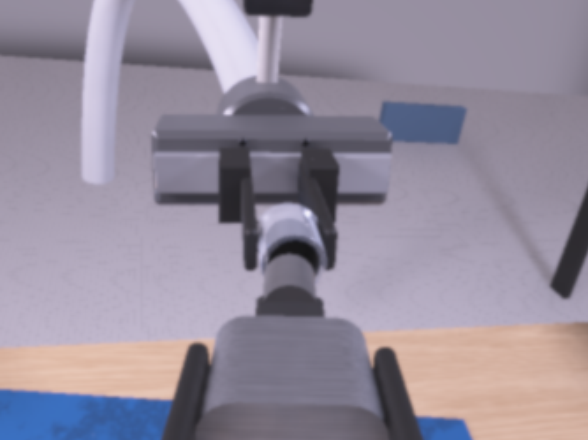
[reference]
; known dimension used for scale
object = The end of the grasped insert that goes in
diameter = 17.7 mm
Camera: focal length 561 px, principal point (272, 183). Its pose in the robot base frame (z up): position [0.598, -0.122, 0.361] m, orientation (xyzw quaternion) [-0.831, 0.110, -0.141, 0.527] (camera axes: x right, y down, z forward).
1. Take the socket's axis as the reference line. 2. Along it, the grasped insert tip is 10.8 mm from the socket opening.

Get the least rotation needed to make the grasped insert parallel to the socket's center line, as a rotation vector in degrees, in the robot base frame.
[3, 0, 6]
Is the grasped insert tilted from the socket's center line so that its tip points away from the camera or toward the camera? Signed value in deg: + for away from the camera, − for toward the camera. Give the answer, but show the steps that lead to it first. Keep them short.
If it were straight, the grasped insert would be seen about 30° from end-on
It's seen about 26° from end-on
Its tail end leans 30 - 26 = 4° toward the camera, so its tip points away from the camera
Answer: 4
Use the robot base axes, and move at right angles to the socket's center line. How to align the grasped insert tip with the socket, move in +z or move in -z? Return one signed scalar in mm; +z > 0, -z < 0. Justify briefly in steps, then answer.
Move right ≈ 2.6 mm, along [0.92, -0.24, 0.30]
Move away from the camera ≈ 1.6 mm, along [0.27, -0.15, -0.95]
z: 2.6 × 0.3 + 1.6 × -0.95 = -0.7 mm
Answer: -0.7
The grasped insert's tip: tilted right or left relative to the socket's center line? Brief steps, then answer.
Tip at (289, 276)
50 mm back along its center line: (290, 360)
If it were straight, that would be at (307, 369)
The difference has a component of 14.5 px left
At about 3.7 px/mm, that's 14.5 / 3.7 = 3.9 mm
Its tail end leans asin(3.9 / 50) = 4° that way, so its tip points right
Answer: Right
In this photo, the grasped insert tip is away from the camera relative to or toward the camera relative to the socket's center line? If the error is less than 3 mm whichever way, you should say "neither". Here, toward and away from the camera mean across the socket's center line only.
neither
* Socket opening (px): (293, 264)
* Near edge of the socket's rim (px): (289, 241)
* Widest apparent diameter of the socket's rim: 51 px
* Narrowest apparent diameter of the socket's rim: 45 px
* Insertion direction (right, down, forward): [-0.07, -0.35, 0.93]
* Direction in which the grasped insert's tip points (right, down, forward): [0.02, -0.29, 0.96]
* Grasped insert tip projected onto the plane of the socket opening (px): (286, 261)
